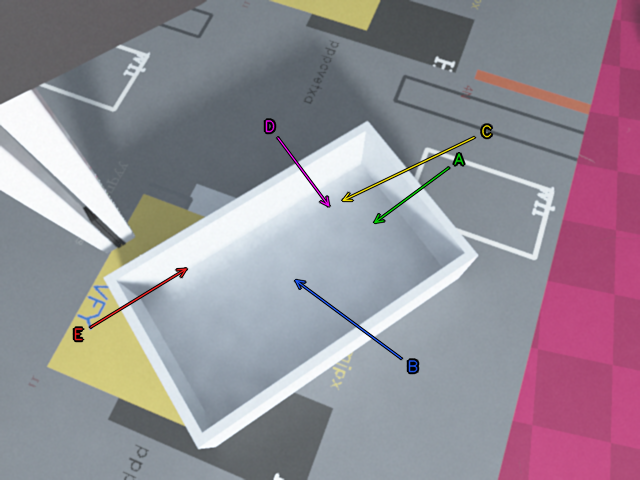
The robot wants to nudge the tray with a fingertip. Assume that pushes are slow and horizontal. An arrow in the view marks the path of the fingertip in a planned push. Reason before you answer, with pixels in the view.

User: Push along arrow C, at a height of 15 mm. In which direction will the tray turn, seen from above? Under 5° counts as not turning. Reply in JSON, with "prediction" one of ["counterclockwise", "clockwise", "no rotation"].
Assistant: Center of mass: (294, 281)
Path: (474, 137) to (343, 200)
Looking along the push, its line passes 25 mm right of the center of mass.
Pushing on the right turns it counterclockwise.
Answer: {"prediction": "counterclockwise"}
